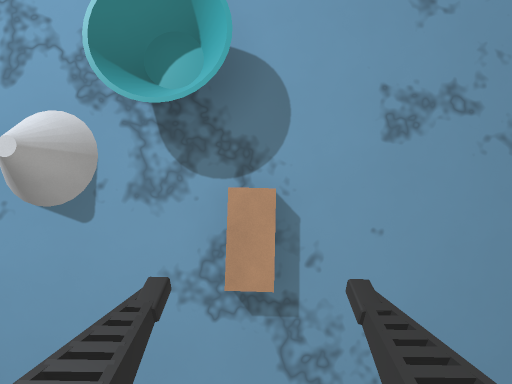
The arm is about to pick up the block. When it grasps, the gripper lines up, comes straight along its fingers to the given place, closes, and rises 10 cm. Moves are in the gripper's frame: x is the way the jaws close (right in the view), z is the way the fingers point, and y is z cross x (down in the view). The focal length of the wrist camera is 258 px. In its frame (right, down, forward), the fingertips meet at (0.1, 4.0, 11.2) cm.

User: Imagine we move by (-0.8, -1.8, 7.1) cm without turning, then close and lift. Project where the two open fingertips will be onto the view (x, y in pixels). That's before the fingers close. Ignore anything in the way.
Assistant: (188, 181) and (305, 182)

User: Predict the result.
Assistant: The fingers miss it, and close on air.
